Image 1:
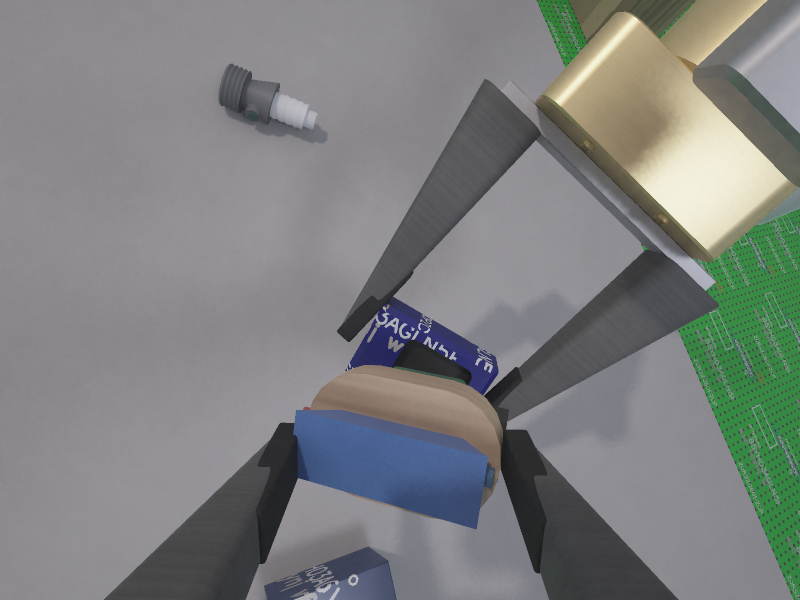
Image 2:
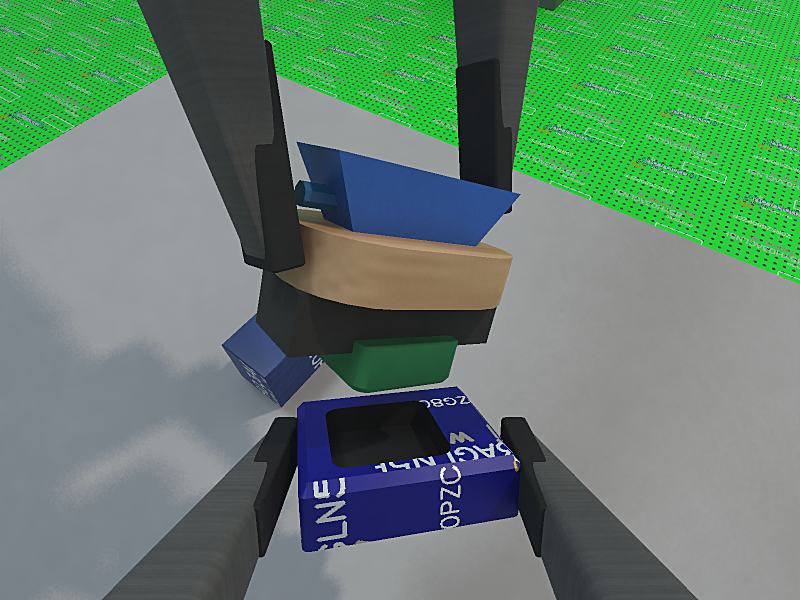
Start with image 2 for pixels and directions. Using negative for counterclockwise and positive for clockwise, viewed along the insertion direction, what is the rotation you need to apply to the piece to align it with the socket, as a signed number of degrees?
+24°
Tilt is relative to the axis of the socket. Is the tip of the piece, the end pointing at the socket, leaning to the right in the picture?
No
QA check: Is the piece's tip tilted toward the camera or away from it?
The tip is tilted 2° away from the camera.
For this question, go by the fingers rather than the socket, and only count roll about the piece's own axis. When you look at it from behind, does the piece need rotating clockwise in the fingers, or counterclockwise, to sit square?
counterclockwise
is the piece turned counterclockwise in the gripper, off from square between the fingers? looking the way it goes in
no
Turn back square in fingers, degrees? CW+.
-6°
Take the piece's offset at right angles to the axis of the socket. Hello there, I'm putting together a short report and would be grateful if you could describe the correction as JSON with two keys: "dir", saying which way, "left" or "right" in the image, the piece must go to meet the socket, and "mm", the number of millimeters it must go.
{"dir": "right", "mm": 2}
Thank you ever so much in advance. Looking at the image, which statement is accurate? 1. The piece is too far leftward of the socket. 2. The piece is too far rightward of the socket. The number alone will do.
1
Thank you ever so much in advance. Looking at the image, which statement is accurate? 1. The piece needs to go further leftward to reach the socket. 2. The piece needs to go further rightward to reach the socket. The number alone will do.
2
